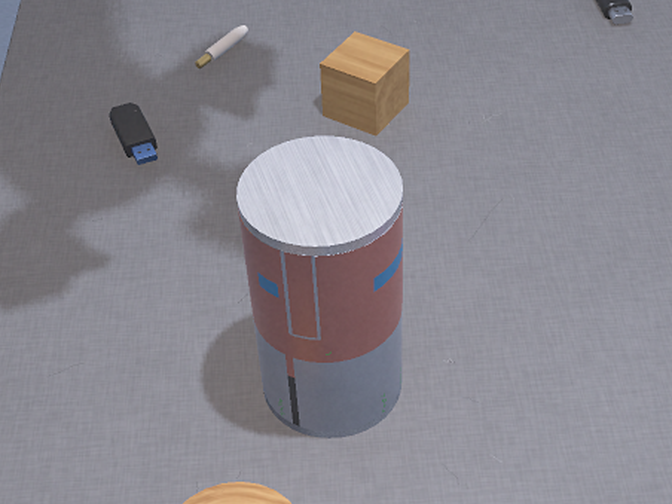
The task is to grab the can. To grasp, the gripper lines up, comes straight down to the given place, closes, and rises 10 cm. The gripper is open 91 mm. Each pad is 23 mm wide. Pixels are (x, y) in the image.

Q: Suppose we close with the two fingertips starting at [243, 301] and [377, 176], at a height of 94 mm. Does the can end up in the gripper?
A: Yes.
